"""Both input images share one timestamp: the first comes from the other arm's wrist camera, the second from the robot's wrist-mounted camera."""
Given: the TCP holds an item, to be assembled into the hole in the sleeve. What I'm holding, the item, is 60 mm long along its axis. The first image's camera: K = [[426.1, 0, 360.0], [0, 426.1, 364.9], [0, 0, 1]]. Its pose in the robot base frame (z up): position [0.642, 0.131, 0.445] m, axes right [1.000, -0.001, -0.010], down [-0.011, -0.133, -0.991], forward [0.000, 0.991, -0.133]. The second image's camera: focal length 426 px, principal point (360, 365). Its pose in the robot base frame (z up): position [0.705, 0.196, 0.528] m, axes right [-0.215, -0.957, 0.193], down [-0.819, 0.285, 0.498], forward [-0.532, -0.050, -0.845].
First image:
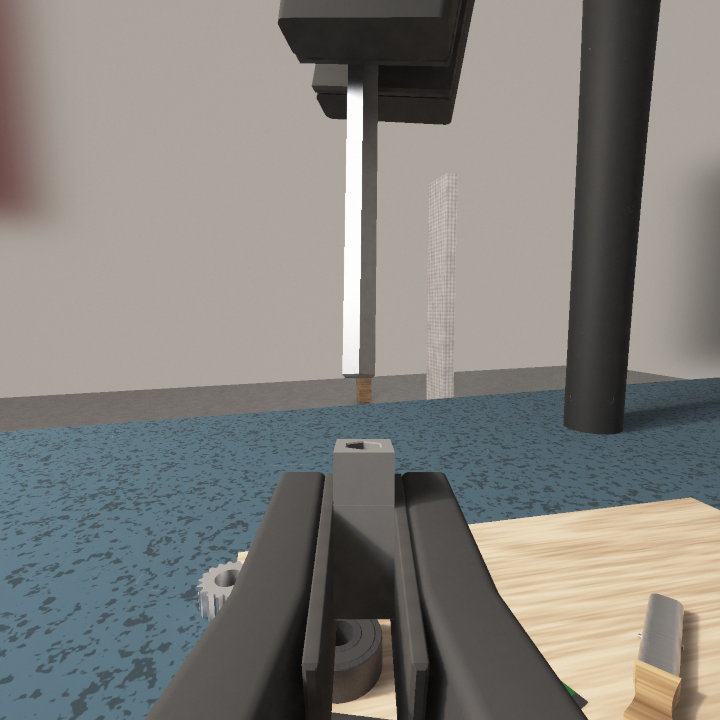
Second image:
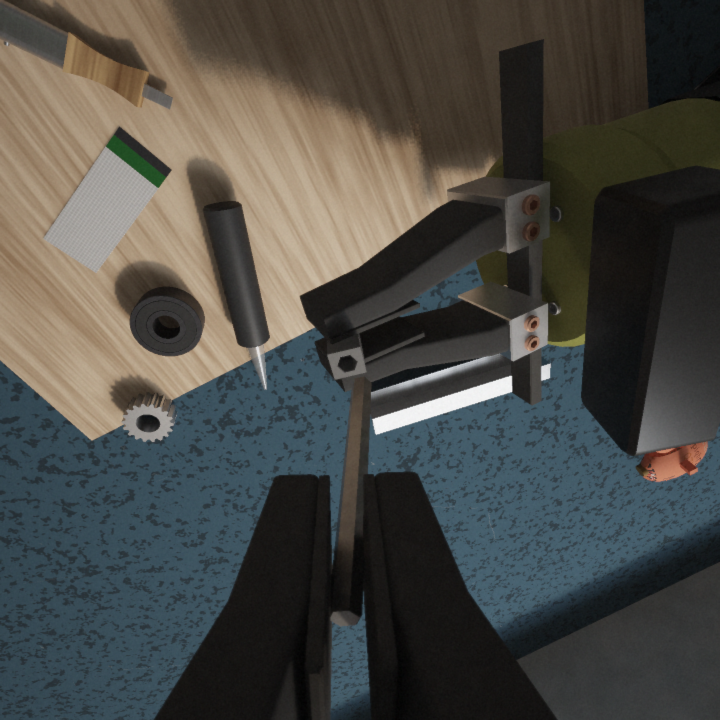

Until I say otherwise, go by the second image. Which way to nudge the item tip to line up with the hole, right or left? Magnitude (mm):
3.2 mm left

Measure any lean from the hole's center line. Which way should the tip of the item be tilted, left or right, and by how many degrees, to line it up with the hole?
Left, 8 degrees
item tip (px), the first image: (358, 377)
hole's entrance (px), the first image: (363, 445)
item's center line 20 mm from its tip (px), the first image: (360, 243)
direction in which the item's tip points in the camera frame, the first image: [-0.01, 0.99, -0.10]
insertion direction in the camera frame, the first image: [0.00, 1.00, 0.03]
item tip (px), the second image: (361, 383)
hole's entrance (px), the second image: (347, 363)
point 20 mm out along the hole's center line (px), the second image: (352, 405)
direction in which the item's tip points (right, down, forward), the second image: [0.04, -0.53, 0.85]
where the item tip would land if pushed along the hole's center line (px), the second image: (358, 363)
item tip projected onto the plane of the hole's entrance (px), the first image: (358, 449)

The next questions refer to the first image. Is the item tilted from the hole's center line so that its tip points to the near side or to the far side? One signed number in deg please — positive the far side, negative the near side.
-7

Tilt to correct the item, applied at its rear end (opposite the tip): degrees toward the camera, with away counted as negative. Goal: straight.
7°

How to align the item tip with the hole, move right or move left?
right

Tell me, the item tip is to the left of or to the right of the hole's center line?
left

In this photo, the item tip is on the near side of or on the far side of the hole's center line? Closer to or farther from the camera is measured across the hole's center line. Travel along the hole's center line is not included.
near side
